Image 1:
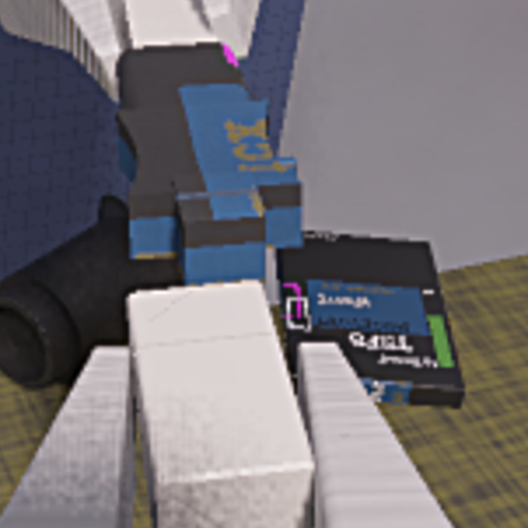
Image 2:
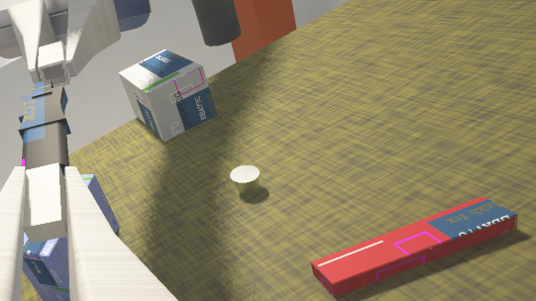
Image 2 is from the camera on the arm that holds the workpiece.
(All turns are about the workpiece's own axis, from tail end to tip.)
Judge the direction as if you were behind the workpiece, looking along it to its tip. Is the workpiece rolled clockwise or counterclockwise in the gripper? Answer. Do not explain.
Counterclockwise
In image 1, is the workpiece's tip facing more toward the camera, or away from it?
Toward
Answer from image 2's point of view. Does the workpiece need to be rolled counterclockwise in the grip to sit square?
No
